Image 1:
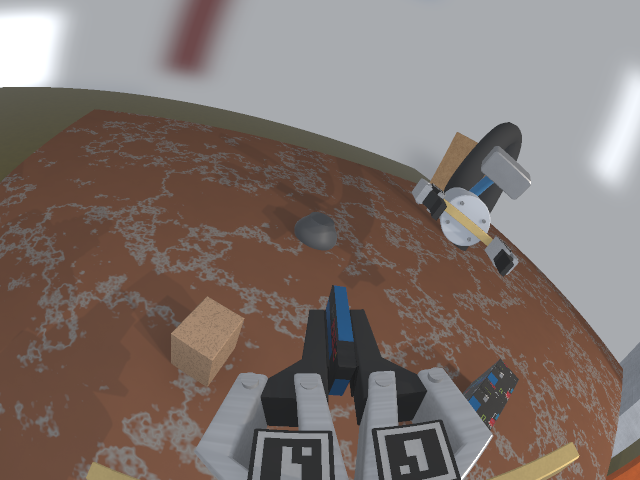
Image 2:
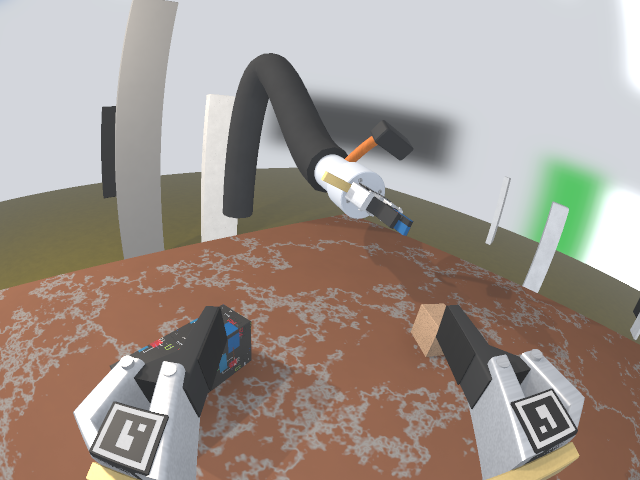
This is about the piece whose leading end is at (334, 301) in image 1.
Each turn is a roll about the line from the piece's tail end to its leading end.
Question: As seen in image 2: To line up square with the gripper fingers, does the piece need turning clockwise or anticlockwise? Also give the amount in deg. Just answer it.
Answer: Clockwise, 10°
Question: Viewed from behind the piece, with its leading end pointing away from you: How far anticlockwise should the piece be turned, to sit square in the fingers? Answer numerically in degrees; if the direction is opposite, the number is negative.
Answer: 10
